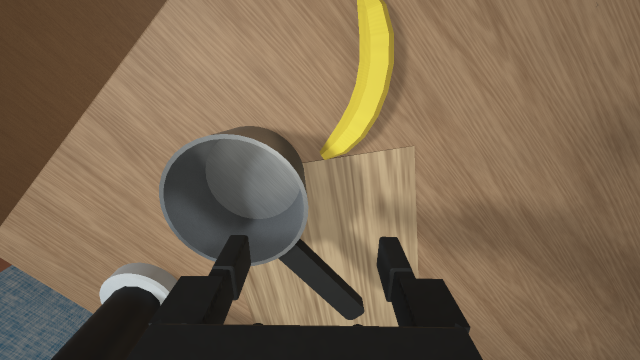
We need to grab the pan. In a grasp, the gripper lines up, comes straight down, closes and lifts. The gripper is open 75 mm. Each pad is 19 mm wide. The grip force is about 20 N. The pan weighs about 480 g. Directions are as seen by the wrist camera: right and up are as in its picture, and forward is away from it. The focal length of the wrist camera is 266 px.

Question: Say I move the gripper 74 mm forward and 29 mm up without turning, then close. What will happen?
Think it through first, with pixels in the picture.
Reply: Open fingertips: [272, 193] and [358, 194]
Their height above the table: 48 mm
Way in: clear.
The fingers overlap it by 20 mm from their tips.
Width at the pads: 5 mm
Once gripped, the pads press on it head-on.
Weight: about 480 g
Center of mass: [252, 192], 53 mm horizontally from the middle of where it's gripped
The pads can hold that.
Answer: It's held firmly, and lifts cleanly.

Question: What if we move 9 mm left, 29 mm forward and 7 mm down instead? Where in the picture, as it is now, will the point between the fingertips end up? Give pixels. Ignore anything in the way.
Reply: [302, 249]

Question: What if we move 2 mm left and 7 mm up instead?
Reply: [309, 239]

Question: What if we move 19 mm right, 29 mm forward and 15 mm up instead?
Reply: [341, 218]

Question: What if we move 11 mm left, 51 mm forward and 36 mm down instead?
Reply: [301, 280]
